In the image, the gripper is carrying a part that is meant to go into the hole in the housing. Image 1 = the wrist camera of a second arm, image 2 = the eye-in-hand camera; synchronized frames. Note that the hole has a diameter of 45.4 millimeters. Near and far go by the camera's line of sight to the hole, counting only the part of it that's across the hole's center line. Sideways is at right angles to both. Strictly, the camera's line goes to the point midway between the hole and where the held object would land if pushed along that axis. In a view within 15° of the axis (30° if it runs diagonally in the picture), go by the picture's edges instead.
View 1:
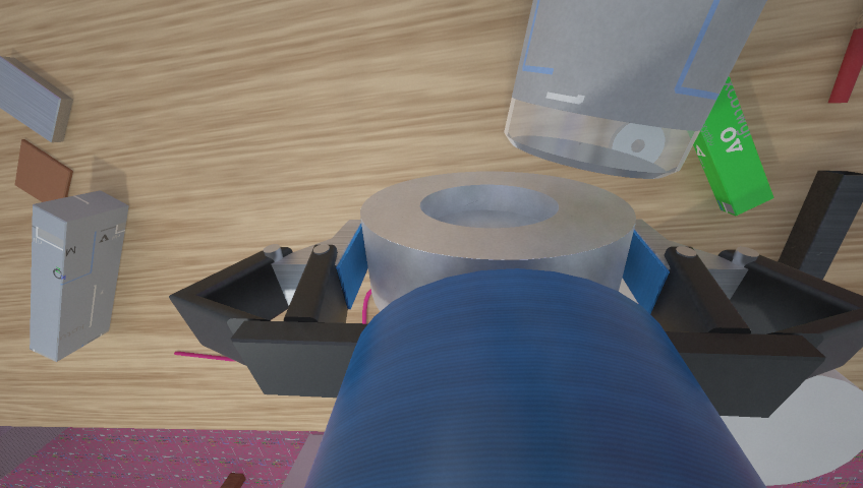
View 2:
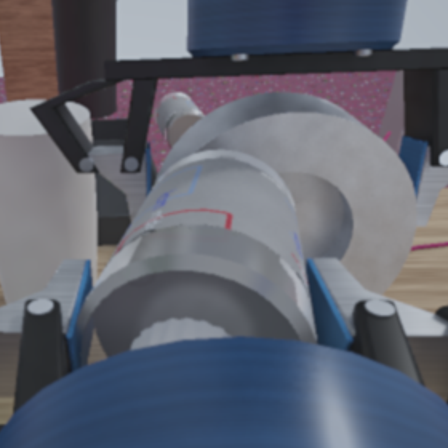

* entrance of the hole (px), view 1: x=487, y=202
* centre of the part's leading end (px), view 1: x=583, y=153
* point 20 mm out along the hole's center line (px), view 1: x=489, y=140
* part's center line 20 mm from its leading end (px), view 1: x=613, y=68
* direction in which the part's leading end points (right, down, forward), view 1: [-0.13, 0.86, 0.48]
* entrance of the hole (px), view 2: x=282, y=236
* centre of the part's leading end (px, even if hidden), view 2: x=218, y=221
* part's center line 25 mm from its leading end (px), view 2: x=210, y=258
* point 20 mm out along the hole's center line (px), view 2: x=295, y=266
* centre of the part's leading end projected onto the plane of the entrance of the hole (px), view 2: x=212, y=198
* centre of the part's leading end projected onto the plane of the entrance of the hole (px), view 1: x=573, y=217
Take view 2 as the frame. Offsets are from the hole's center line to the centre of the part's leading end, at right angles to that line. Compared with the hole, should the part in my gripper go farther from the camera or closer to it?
It should go farther from the camera.
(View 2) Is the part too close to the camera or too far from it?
Too close
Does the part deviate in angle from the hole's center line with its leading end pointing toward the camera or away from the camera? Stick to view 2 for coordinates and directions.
away
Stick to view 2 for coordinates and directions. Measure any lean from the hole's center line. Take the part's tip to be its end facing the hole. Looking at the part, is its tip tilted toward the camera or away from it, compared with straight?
away
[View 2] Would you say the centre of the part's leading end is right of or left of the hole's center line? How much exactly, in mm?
left, 17 mm
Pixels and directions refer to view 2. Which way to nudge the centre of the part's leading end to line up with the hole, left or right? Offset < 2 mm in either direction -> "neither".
right
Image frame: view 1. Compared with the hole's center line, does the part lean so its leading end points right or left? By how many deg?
left, 10°
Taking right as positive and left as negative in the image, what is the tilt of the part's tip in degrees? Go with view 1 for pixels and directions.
-10°
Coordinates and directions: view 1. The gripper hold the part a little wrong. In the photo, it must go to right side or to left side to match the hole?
Left side
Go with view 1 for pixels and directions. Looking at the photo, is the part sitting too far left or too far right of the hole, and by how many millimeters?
Too far right, 26 mm
